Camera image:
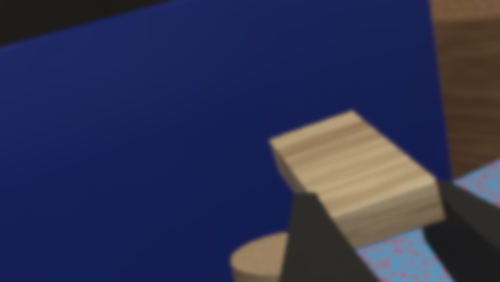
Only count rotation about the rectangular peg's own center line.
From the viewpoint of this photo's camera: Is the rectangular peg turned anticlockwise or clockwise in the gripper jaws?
Anticlockwise
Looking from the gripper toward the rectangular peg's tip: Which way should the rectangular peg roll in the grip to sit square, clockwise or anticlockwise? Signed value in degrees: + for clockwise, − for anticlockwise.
15
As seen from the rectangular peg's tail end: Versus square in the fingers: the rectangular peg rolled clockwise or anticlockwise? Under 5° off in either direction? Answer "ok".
Anticlockwise
